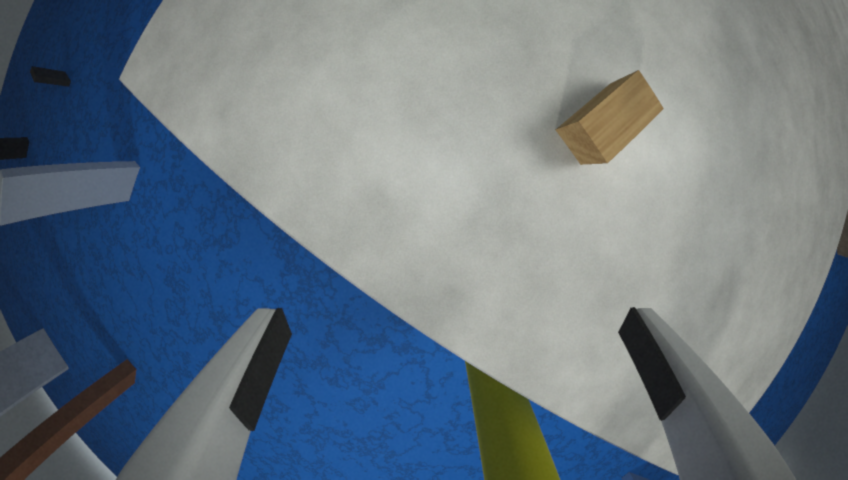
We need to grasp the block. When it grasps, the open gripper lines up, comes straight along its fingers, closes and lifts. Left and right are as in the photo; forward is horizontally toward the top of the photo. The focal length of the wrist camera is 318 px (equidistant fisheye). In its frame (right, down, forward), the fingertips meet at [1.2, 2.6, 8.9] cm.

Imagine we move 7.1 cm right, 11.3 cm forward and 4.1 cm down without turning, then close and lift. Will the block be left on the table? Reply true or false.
true

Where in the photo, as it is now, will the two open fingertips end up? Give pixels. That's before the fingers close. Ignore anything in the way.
[496, 14] and [690, 61]

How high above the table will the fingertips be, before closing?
3.2 cm
